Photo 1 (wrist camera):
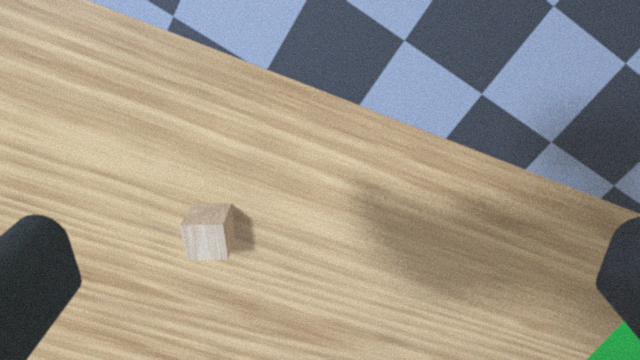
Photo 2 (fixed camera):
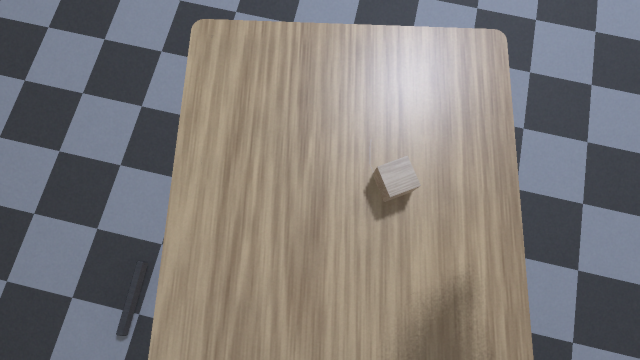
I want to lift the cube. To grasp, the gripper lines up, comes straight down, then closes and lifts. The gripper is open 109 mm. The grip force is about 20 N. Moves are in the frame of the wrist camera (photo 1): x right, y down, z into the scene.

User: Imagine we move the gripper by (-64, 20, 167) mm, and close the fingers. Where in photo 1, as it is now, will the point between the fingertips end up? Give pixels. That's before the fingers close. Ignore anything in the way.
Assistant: (218, 239)

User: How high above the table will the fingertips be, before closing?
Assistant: 7 mm

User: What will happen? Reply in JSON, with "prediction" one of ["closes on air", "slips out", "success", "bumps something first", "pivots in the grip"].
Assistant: {"prediction": "success"}

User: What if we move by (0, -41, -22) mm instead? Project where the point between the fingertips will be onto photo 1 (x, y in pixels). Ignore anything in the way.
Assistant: (344, 14)

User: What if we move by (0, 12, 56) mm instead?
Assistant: (331, 260)

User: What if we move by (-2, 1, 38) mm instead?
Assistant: (326, 235)

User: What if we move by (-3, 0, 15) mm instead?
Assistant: (322, 242)
